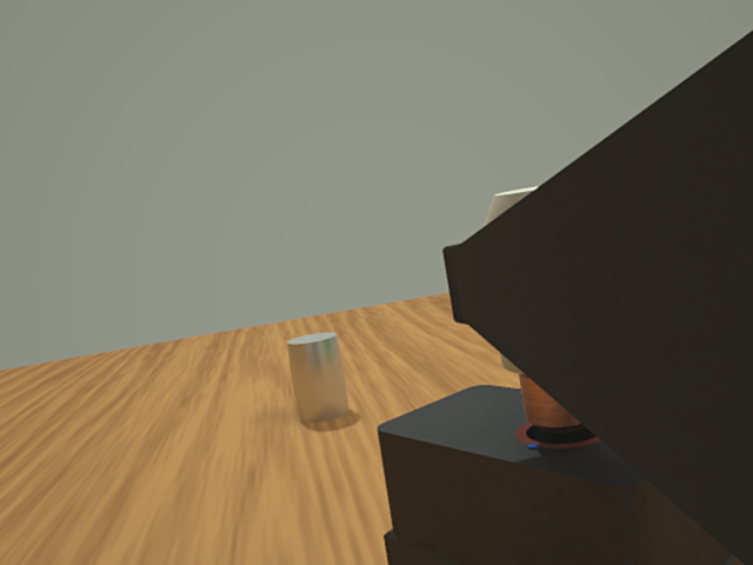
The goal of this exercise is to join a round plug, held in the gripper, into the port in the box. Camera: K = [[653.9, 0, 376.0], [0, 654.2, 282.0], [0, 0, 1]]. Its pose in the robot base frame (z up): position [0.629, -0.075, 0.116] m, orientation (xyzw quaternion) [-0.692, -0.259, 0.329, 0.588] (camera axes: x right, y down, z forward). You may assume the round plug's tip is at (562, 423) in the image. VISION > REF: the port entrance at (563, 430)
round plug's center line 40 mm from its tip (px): (534, 231)
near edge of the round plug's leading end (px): (563, 433)
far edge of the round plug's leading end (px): (561, 414)
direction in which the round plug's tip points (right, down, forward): [0.17, 0.97, 0.14]
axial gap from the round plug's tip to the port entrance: 2 mm
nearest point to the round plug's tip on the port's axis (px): (562, 423)
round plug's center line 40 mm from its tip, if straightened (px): (537, 230)
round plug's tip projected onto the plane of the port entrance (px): (563, 430)

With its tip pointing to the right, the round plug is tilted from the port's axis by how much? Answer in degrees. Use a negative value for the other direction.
1

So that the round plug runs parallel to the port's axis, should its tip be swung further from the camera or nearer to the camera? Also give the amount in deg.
nearer, 3°

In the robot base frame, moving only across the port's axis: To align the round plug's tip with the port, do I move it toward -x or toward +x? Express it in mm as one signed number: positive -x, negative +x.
0

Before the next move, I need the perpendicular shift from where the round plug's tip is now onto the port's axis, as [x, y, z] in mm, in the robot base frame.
[0.0, 0.1, 0.0]

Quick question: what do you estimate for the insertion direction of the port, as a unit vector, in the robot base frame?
[0.00, 0.00, -1.00]

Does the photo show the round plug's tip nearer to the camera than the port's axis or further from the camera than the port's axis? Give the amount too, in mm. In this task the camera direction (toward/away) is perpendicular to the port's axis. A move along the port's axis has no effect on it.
0 mm

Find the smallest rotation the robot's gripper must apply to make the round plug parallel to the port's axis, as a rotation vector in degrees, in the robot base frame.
[-3, -1, 0]

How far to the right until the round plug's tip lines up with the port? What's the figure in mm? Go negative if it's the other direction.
0
